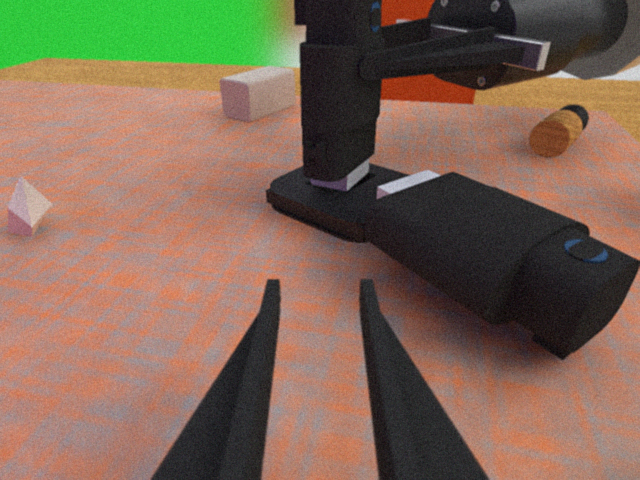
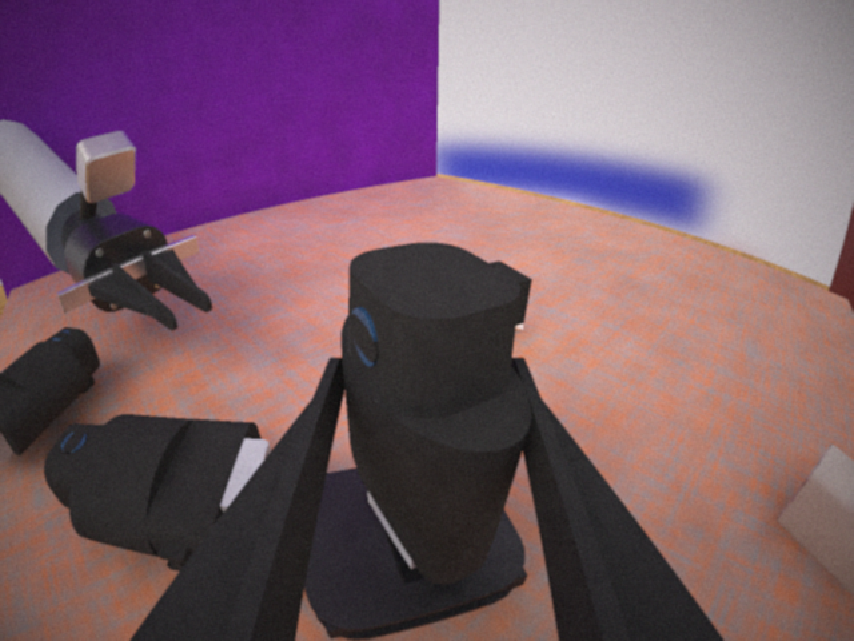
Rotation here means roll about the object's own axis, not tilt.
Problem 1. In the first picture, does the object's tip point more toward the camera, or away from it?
Away

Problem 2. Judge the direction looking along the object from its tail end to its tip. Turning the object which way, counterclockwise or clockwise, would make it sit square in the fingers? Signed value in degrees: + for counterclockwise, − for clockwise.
-31

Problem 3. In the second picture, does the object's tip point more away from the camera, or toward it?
Away

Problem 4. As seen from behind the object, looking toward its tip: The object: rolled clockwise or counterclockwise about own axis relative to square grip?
Counterclockwise

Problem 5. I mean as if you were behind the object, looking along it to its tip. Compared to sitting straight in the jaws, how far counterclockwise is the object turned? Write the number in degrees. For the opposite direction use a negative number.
31
